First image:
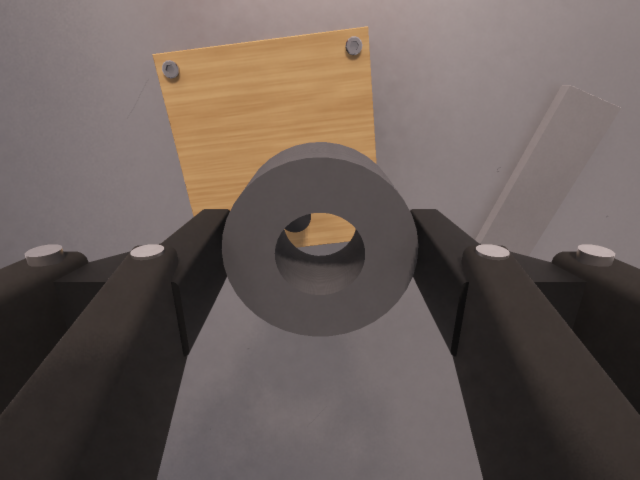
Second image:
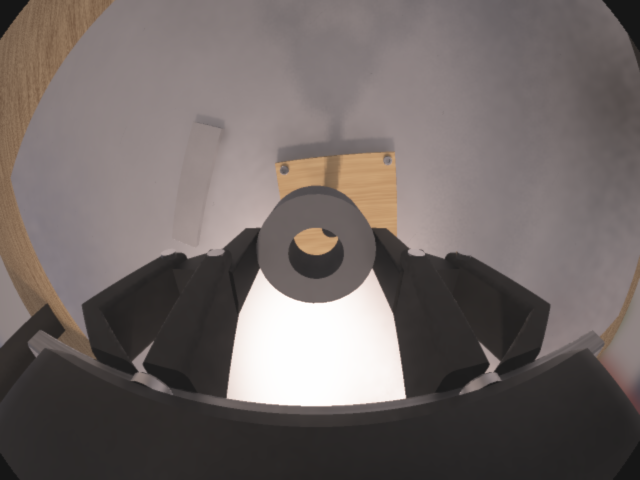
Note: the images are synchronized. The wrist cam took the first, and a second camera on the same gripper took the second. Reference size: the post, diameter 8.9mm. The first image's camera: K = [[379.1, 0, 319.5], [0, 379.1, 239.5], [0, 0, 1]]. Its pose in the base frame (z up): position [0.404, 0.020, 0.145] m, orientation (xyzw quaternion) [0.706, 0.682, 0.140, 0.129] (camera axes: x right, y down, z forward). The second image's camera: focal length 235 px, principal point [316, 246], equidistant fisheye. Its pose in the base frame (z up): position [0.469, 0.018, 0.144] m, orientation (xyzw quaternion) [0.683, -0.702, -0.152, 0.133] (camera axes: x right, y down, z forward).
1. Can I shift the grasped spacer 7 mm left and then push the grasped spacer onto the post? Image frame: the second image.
Not yet. That move goes the wrong way. Move the grasped spacer 7 mm right. Then guide it straight on.
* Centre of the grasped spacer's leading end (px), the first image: [320, 222]
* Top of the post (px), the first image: [294, 217]
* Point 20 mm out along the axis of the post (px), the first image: [290, 245]
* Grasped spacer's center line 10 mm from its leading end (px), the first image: [320, 237]
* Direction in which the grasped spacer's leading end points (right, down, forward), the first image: [0.00, -0.38, 0.92]
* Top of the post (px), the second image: [331, 228]
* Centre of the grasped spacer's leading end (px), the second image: [316, 234]
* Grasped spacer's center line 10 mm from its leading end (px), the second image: [316, 243]
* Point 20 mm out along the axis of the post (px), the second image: [334, 246]
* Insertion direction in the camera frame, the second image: [0.02, -0.39, 0.92]
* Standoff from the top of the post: 6 mm
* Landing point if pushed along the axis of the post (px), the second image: [316, 229]
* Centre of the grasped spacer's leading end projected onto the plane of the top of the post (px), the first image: [319, 214]
